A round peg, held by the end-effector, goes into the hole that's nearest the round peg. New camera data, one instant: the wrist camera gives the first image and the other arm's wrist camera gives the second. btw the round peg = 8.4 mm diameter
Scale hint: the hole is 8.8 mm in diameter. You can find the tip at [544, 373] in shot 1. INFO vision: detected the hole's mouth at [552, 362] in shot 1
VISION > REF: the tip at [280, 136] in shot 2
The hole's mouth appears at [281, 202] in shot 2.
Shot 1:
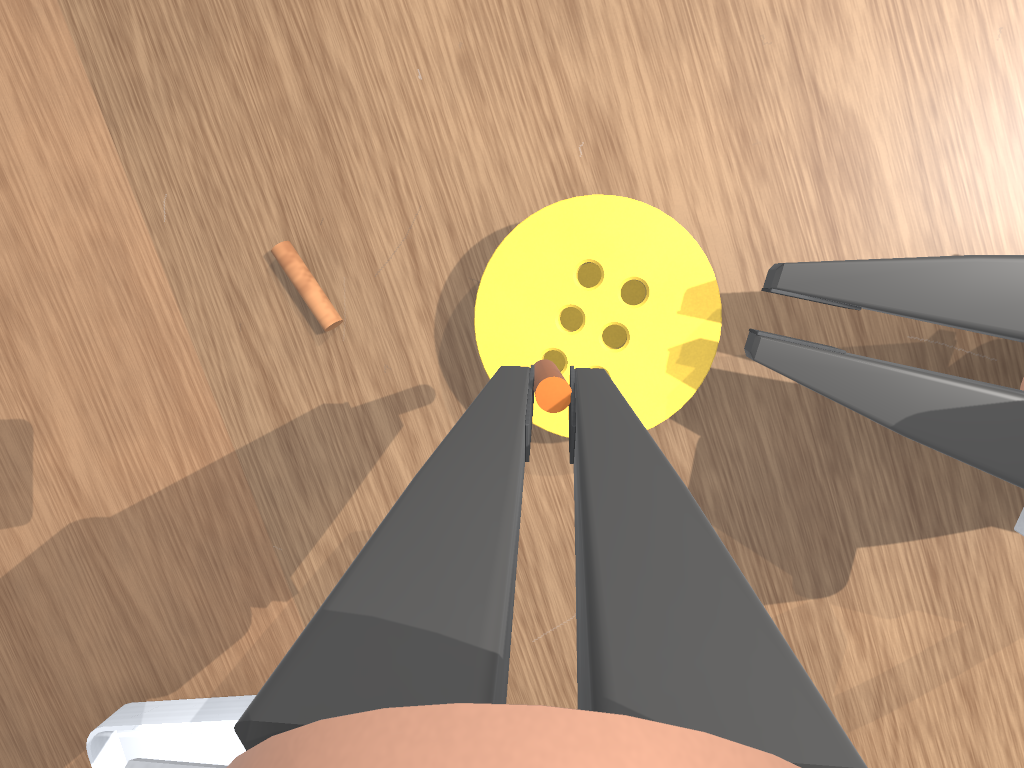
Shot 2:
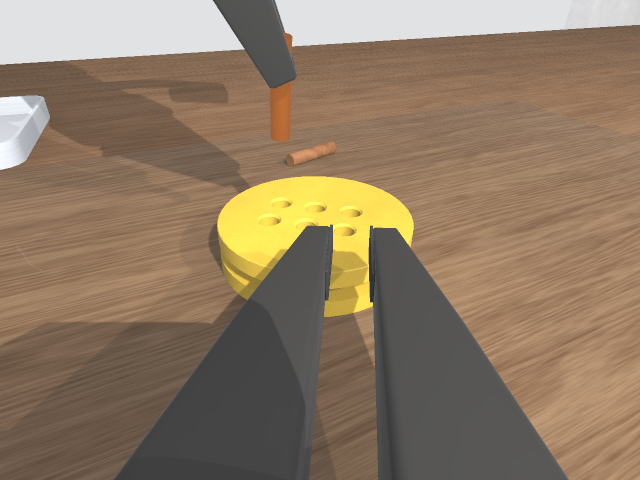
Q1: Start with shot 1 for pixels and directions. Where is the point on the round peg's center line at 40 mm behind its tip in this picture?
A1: [553, 394]

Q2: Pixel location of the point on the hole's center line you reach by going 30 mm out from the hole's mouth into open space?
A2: [541, 374]

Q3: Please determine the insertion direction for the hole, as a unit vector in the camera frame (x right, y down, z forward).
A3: [0.19, -0.16, 0.97]

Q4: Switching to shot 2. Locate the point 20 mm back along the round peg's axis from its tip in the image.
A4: [280, 90]

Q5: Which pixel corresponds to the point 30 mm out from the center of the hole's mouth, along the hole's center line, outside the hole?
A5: [278, 140]

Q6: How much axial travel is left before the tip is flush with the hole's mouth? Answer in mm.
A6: 32.0 mm

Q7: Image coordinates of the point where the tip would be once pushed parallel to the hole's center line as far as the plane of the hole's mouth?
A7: [283, 203]

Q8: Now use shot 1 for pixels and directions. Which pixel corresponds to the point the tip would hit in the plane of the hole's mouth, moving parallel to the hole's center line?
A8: [556, 360]

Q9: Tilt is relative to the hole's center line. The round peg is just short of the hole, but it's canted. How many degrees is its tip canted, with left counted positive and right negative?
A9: +11°

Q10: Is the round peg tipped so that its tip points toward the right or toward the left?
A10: Its tip points toward the left.

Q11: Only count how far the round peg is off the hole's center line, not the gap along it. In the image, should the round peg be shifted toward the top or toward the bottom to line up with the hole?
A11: Toward the bottom

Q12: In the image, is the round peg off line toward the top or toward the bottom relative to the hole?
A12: Toward the top

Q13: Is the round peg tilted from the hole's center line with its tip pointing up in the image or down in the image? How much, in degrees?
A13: Down, 1 degree

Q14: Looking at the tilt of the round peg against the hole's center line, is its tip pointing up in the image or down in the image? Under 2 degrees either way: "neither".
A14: neither

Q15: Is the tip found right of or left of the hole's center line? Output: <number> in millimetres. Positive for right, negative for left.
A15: 1.3

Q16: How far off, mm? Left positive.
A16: -1.3 mm

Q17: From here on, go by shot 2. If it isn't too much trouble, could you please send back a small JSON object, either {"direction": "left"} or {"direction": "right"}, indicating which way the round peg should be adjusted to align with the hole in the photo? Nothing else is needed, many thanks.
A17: {"direction": "left"}

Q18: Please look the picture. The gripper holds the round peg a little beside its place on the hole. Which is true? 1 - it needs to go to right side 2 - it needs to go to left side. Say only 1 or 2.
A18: 2

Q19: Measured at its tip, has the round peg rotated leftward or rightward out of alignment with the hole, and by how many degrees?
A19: Leftward, 2°

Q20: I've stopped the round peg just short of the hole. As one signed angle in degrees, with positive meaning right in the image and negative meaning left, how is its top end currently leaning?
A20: 2°
